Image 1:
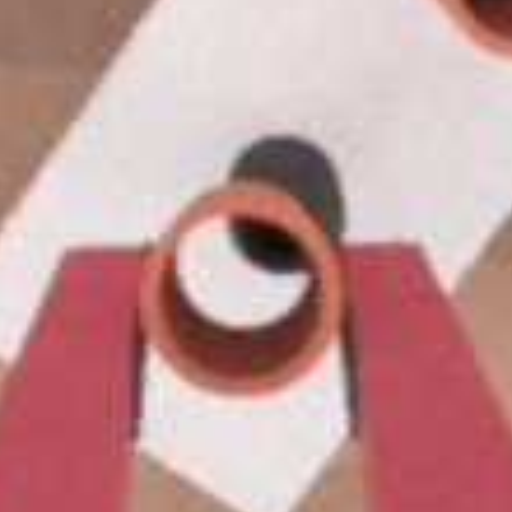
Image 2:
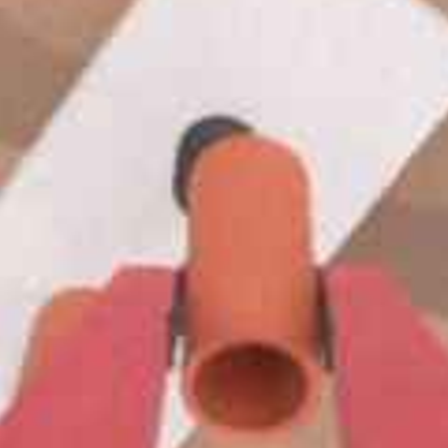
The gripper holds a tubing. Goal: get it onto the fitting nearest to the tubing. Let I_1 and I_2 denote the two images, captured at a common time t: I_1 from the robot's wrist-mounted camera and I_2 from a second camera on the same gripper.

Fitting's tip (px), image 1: (287, 227)
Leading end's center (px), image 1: (243, 260)
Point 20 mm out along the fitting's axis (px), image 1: (293, 285)
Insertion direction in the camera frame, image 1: [0.03, -0.19, 0.98]
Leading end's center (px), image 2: (249, 185)
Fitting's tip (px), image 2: (216, 197)
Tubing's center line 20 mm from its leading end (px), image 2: (250, 277)
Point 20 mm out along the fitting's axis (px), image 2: (213, 259)
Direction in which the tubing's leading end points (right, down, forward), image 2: [-0.03, -0.57, 0.82]
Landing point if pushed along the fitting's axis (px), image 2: (249, 178)
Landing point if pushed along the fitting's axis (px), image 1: (243, 254)
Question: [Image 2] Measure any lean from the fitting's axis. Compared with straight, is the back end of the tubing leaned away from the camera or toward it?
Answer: Away from the camera
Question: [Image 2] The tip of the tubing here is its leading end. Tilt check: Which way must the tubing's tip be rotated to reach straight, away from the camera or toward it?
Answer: The tip must be rotated 12° away from the camera.
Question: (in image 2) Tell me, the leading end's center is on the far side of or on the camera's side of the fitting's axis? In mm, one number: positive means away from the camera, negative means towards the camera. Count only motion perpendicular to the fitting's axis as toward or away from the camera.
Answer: -2.8
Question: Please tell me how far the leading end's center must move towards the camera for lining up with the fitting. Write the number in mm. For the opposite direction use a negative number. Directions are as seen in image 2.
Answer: -2.8
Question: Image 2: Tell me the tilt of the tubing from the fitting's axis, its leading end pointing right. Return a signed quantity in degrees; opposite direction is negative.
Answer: -1
